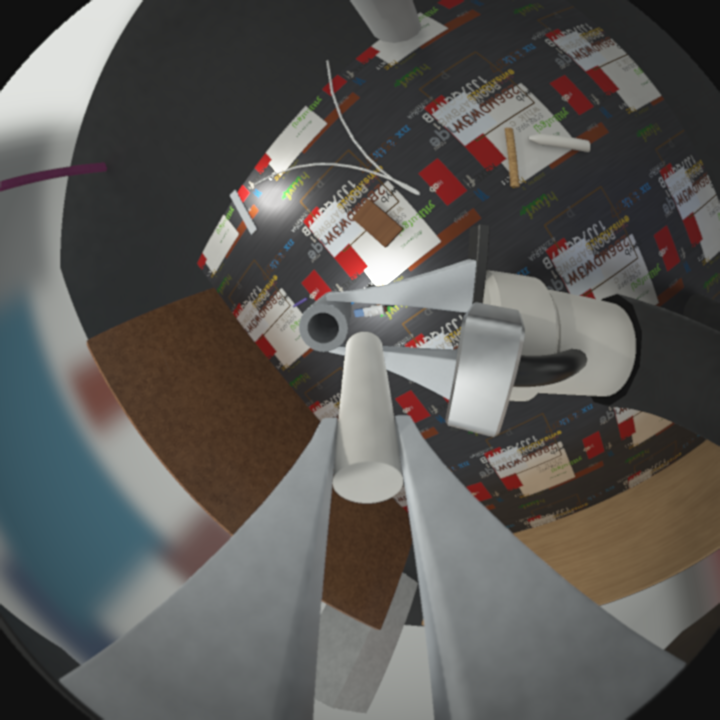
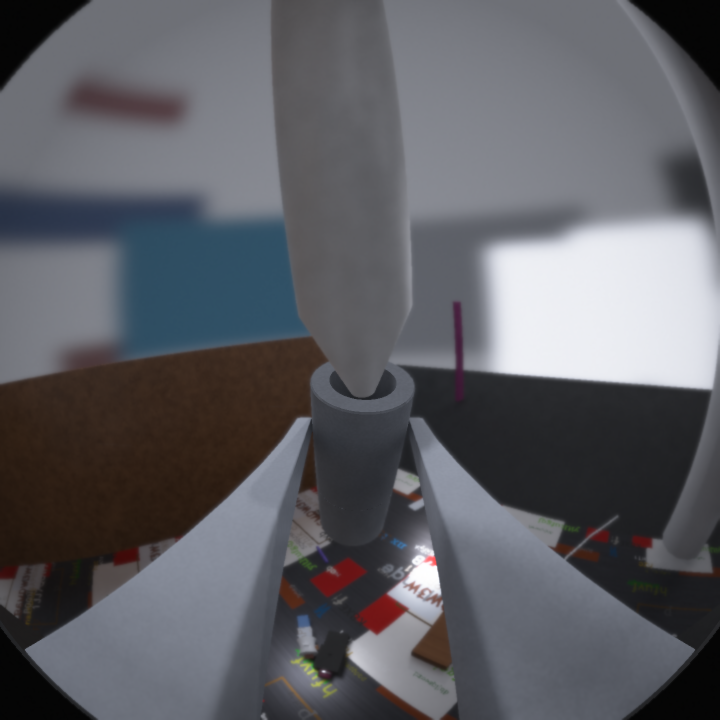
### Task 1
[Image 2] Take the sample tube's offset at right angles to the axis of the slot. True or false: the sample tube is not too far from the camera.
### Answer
True

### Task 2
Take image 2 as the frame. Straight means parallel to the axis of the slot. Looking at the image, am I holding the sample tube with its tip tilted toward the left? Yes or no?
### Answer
No

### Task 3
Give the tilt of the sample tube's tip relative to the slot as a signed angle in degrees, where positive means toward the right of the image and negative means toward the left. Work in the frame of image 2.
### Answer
+8°
